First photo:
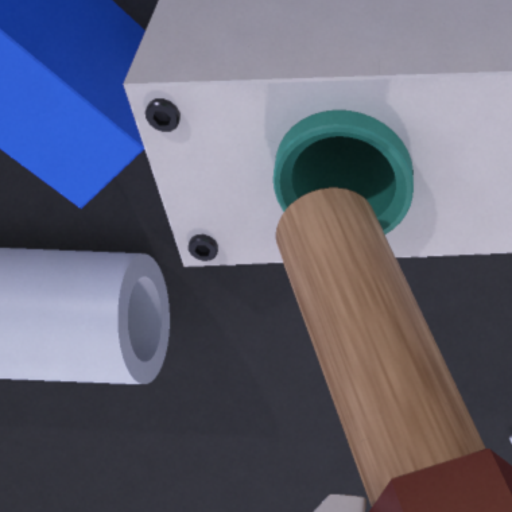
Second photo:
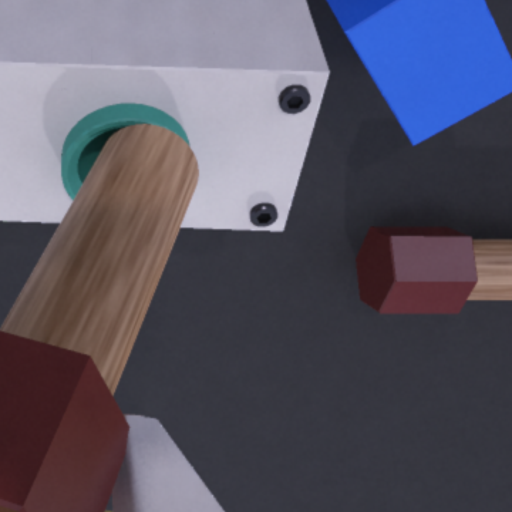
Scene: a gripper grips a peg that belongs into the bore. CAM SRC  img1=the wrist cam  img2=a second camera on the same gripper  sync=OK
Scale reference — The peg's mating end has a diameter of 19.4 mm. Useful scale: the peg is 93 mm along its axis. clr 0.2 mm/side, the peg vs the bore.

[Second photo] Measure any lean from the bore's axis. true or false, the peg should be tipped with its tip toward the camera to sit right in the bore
true
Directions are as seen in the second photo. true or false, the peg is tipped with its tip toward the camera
false
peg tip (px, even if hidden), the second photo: [151, 163]
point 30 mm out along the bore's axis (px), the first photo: [336, 292]
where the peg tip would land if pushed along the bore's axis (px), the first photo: [324, 213]
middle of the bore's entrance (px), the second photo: [126, 173]
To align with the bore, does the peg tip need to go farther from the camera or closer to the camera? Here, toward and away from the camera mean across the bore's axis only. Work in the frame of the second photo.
farther
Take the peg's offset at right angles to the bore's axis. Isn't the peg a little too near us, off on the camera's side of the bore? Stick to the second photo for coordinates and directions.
Yes
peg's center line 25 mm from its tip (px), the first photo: [361, 314]
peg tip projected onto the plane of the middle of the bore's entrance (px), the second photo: [150, 152]
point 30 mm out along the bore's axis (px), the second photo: [131, 279]
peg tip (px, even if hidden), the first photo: [323, 224]
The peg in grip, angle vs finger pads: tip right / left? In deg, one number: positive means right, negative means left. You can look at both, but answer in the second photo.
22.0
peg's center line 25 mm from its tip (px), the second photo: [116, 236]
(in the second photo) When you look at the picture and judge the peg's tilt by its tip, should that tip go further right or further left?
The tip should go further left.
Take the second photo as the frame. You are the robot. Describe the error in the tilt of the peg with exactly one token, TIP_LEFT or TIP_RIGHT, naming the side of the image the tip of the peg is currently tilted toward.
TIP_RIGHT
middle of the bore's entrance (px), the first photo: [343, 189]
